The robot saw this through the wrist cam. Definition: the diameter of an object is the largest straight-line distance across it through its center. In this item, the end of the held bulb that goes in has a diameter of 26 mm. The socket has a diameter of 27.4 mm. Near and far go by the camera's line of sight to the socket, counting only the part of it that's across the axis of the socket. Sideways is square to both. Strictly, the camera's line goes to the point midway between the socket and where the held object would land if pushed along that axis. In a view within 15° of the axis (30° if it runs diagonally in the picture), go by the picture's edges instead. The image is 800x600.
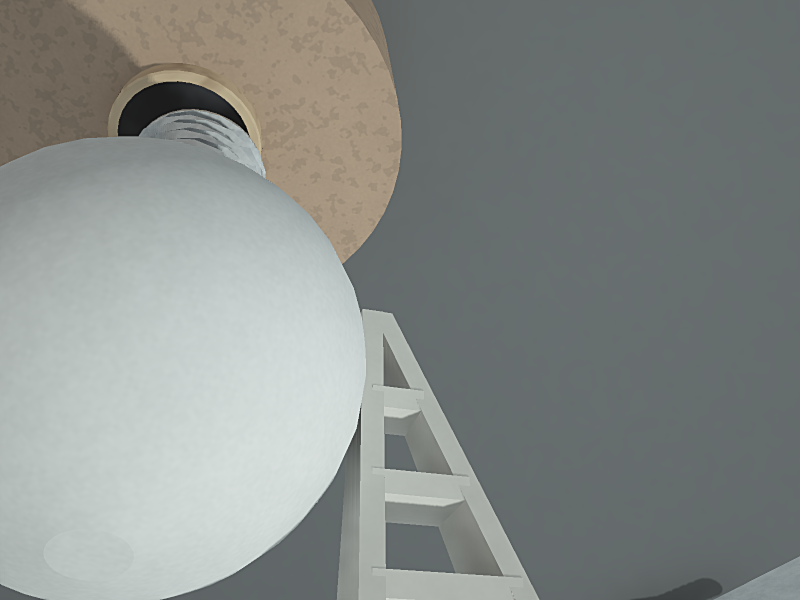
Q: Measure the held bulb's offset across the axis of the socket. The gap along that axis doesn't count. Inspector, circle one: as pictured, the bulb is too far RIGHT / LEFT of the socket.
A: Right
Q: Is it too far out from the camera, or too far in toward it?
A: Too far in toward the camera, 2 mm.
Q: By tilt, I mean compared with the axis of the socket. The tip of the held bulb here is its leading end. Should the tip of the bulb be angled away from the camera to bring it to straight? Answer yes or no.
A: no
